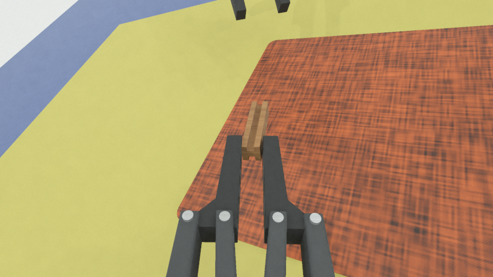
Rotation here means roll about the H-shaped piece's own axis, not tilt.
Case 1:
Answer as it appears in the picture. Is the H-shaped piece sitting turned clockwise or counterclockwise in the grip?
counterclockwise
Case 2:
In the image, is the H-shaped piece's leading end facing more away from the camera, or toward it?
away
